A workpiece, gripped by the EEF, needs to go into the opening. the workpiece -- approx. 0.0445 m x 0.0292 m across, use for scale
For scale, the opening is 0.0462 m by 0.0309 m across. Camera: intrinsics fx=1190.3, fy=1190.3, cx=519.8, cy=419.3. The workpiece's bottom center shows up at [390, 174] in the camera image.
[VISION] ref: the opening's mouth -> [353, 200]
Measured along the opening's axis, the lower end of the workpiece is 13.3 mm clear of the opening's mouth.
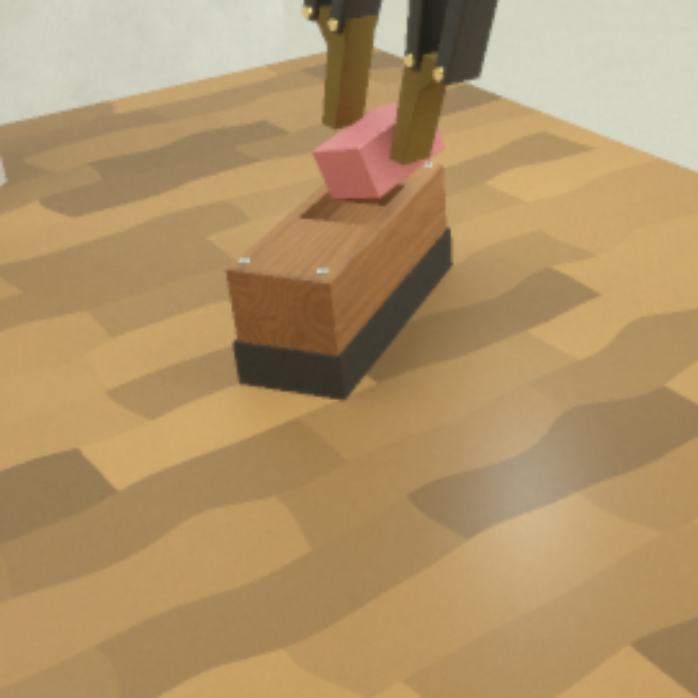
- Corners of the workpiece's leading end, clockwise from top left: [335, 199], [399, 152], [444, 149], [379, 197]
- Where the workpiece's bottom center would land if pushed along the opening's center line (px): [392, 203]
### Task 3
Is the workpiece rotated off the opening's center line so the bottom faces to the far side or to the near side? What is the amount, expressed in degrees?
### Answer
Near side, 4.1°
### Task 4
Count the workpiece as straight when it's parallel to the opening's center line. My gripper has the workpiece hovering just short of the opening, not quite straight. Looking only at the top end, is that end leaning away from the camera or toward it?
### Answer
Away from the camera.
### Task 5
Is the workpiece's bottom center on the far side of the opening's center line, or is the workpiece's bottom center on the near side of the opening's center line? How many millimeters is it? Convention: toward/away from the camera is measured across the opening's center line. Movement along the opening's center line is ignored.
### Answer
Can't tell exactly from this view: somewhere between 10 mm to the near side and 3 mm to the far side. A closer look or another angle would help.
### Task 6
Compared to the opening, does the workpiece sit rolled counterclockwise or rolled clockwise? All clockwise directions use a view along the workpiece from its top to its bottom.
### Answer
Clockwise
